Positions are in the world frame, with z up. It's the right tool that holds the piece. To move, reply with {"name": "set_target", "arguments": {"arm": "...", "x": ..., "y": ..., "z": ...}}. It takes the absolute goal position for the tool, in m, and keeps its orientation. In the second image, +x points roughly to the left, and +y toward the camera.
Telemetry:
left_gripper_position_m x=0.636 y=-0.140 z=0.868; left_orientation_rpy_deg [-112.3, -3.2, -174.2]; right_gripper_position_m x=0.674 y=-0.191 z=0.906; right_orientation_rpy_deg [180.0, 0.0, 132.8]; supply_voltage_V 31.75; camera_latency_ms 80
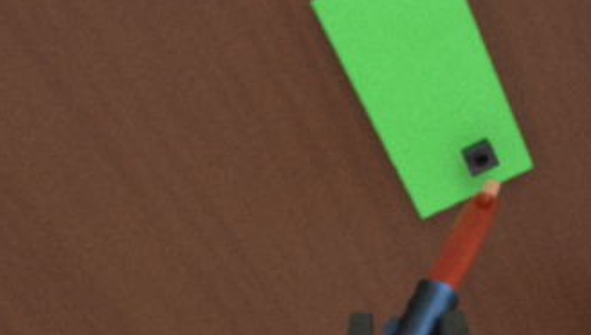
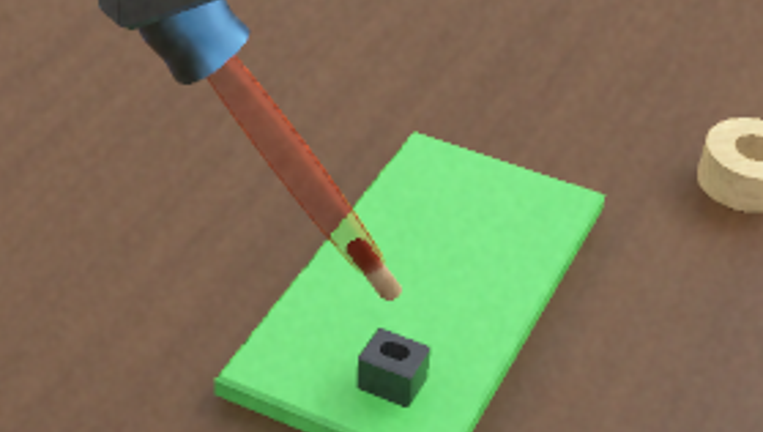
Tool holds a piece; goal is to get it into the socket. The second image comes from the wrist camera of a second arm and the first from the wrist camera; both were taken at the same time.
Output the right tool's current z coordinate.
0.906

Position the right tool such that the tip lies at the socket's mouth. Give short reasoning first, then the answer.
Now at x=0.674 y=-0.191 z=0.906
Move by x=-0.001 y=-0.003 z=-0.014
x: 0.674 - 0.001 = 0.673
y: -0.191 - 0.003 = -0.194
z: 0.906 - 0.014 = 0.892
Answer: {"name": "set_target", "arguments": {"arm": "right", "x": 0.673, "y": -0.194, "z": 0.892}}
